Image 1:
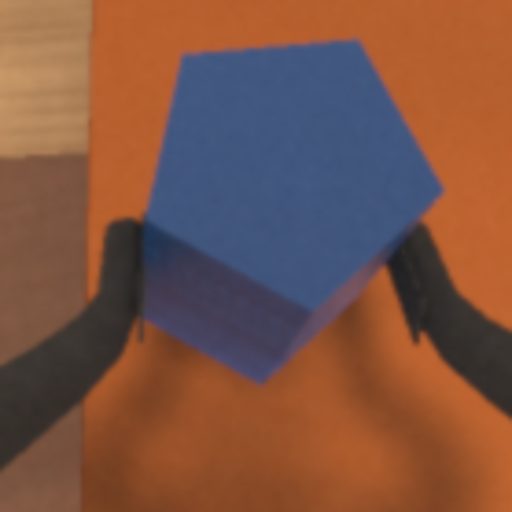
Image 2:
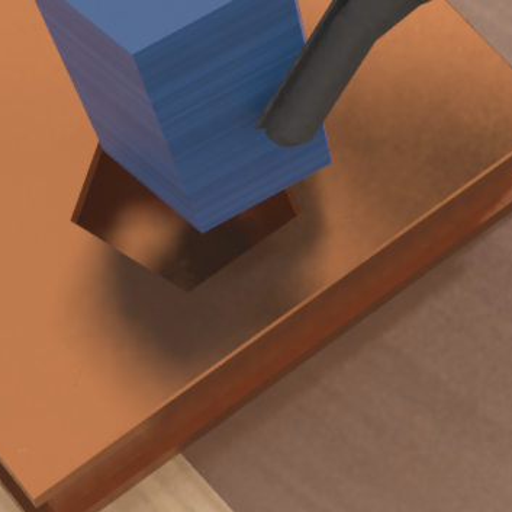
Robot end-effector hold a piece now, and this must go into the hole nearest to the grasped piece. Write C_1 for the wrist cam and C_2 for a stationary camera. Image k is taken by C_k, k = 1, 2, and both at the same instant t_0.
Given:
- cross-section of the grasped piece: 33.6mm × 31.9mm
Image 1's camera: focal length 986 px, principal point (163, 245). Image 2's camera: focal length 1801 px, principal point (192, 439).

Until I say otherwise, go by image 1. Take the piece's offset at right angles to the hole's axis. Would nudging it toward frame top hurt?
No

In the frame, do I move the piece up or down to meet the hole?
up

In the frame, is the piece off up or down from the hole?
down

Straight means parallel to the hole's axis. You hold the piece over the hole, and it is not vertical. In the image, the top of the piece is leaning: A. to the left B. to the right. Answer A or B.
B

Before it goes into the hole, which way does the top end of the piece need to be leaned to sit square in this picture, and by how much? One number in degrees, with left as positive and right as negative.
5°

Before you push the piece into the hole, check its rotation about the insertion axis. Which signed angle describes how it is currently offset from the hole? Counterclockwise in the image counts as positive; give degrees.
-11°

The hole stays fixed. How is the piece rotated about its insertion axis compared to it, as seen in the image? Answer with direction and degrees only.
clockwise 11 degrees

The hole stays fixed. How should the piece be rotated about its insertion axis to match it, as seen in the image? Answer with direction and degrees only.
counterclockwise 11 degrees

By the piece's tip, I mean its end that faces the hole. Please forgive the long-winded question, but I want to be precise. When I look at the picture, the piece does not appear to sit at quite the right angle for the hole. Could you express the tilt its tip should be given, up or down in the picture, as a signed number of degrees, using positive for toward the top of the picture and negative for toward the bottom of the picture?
+7°

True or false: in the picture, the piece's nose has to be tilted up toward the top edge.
True
